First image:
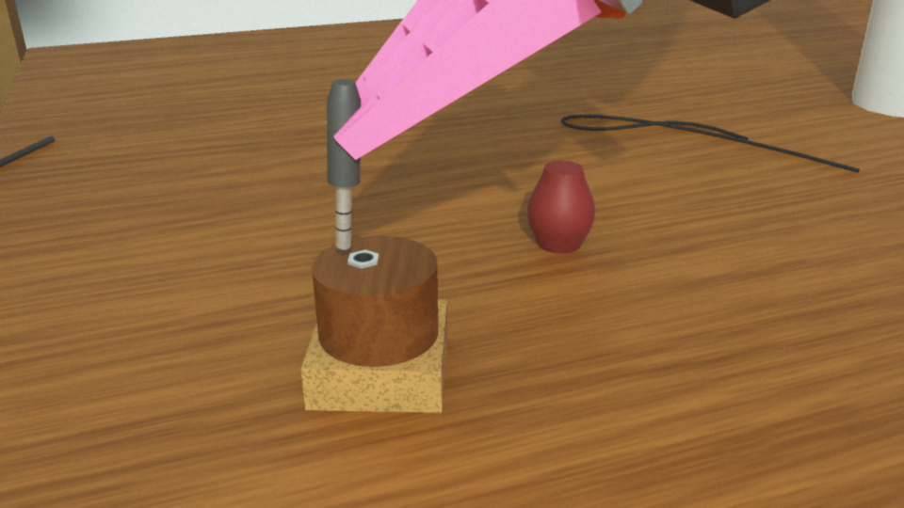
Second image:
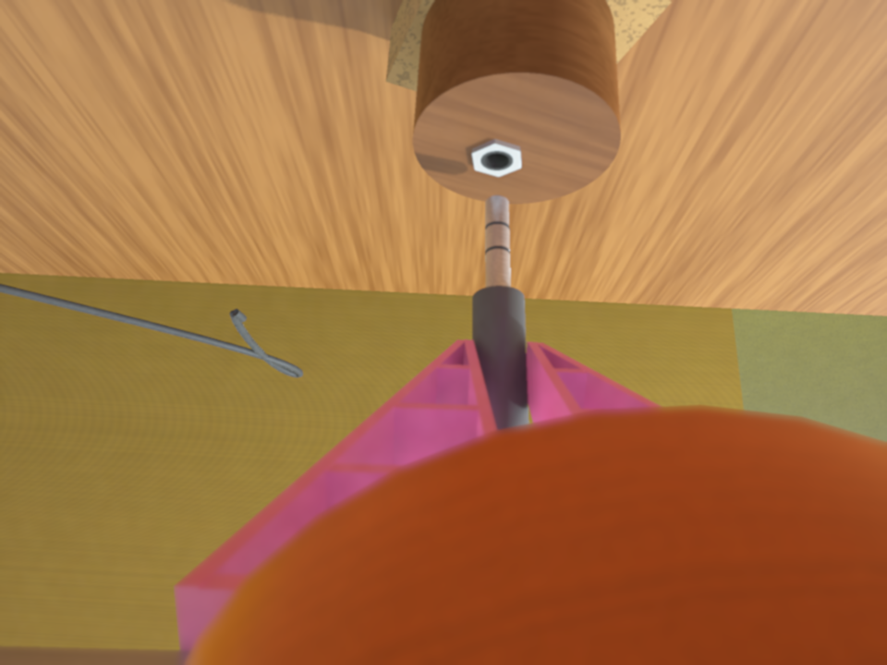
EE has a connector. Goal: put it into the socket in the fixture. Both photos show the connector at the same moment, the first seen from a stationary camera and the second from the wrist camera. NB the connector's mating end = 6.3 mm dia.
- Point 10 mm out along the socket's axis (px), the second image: x=496, y=193
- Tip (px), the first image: x=343, y=247
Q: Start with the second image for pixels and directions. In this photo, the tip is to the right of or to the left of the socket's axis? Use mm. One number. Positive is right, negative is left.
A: +0.2
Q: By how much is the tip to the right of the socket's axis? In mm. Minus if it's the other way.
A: +0.2
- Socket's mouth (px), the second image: x=496, y=160
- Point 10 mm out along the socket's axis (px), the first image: x=362, y=236
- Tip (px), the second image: x=496, y=200
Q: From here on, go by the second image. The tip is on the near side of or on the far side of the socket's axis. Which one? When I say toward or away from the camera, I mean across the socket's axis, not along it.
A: Far side
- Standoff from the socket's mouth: 6.5 mm
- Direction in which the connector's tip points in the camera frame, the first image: [-0.07, 0.88, 0.47]
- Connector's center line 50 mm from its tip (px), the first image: x=343, y=133
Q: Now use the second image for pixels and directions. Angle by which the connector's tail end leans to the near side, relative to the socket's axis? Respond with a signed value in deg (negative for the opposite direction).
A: +4
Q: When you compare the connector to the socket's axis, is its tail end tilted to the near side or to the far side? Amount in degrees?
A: Near side, 4 degrees
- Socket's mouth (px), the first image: x=363, y=257
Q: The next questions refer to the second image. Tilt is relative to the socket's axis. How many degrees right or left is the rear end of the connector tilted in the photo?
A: 2° right.
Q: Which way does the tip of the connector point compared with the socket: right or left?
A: Left
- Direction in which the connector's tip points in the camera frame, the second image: [0.02, -0.90, 0.43]
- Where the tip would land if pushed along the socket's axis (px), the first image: x=344, y=261
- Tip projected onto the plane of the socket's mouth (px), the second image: x=497, y=179
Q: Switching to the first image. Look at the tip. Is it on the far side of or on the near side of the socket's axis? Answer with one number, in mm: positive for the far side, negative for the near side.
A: -2.4
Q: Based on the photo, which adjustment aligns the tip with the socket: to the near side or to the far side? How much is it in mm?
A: Far side, 2.4 mm
